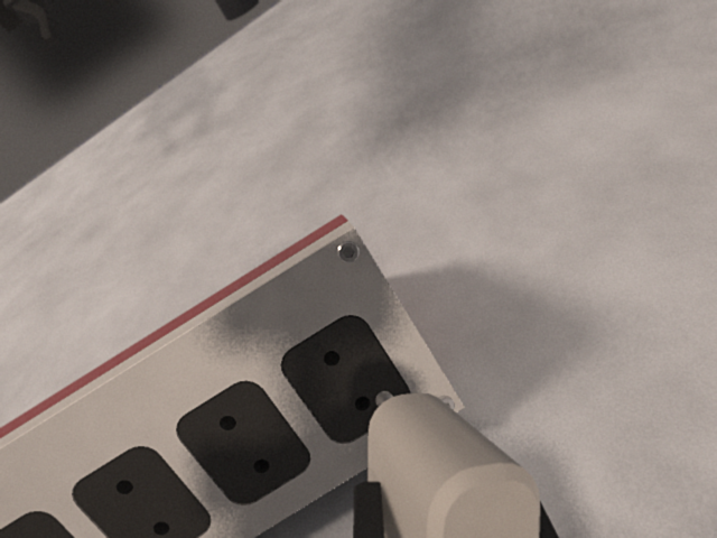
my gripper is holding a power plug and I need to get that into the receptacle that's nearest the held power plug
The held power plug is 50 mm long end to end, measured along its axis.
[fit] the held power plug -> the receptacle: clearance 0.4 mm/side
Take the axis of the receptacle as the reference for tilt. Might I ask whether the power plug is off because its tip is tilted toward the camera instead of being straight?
No

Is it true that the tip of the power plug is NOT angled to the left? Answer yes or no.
no

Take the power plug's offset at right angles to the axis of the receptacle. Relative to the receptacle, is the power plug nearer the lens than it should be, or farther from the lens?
Farther

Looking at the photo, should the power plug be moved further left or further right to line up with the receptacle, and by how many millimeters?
Further left, 6.4 mm

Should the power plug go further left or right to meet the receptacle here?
left

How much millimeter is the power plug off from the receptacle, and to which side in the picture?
6.4 mm to the right

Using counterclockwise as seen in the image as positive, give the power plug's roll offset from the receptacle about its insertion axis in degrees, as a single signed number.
-33

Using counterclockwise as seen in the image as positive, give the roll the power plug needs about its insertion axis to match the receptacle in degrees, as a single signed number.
33

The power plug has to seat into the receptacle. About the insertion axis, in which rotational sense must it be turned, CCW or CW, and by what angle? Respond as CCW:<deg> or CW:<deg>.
CCW:33
